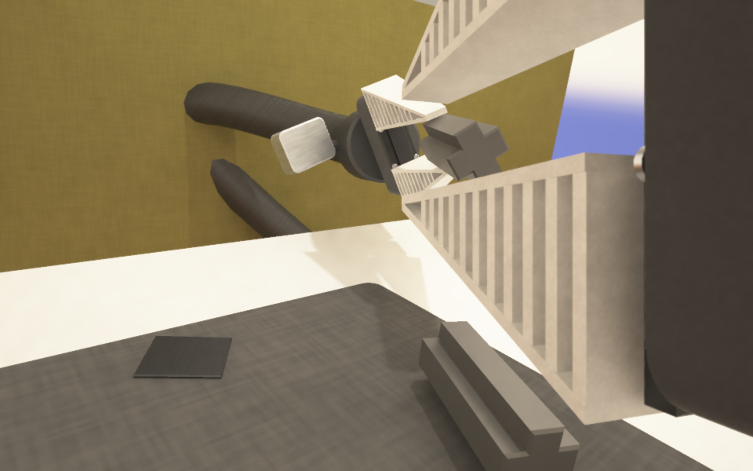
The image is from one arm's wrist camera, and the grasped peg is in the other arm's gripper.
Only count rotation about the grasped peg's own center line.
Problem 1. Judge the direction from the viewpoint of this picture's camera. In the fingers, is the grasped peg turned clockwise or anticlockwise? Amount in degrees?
10° anticlockwise

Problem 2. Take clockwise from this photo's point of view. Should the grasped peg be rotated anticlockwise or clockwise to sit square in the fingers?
Clockwise

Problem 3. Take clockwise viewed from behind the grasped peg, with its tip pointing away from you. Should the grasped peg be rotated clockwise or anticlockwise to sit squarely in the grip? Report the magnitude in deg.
10° anticlockwise
